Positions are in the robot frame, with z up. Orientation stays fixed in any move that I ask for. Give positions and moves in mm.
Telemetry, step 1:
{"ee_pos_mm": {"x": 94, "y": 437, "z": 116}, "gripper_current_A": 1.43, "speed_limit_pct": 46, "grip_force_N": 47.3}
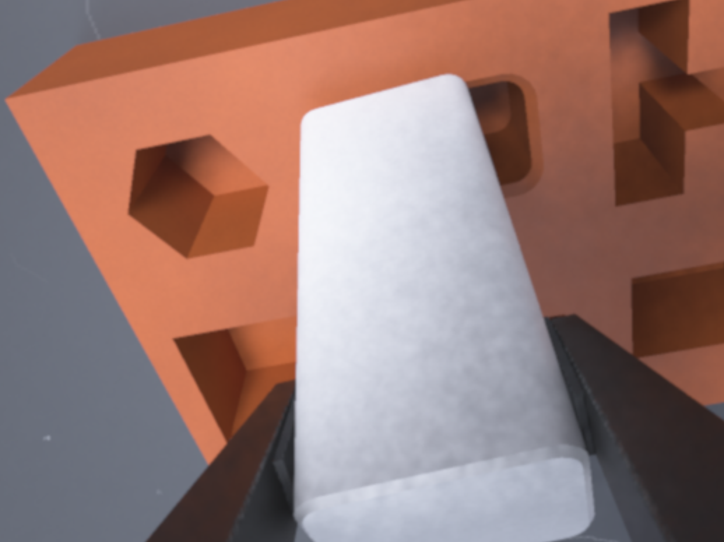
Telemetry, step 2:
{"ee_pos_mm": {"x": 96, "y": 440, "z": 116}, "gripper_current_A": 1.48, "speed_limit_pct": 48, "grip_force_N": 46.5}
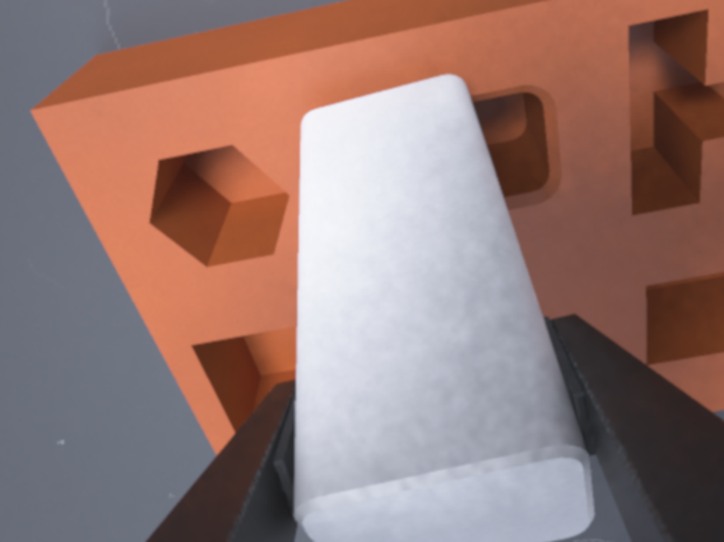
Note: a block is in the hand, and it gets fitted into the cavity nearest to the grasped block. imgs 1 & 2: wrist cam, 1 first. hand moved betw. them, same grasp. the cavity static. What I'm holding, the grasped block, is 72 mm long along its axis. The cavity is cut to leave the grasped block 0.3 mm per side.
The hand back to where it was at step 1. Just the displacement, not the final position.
{"x": -2, "y": -3, "z": 0}
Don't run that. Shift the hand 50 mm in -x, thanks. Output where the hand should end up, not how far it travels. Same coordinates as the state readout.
{"x": 46, "y": 440, "z": 116}
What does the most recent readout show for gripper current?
1.48 A
